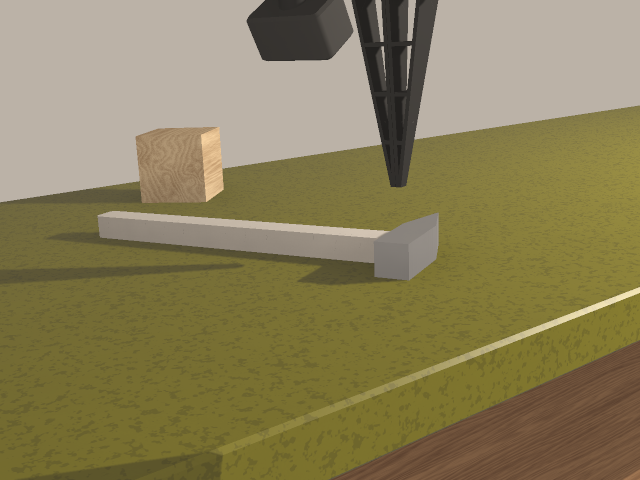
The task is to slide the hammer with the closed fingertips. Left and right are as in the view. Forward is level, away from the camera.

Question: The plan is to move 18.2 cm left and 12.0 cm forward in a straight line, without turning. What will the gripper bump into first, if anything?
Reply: Nothing
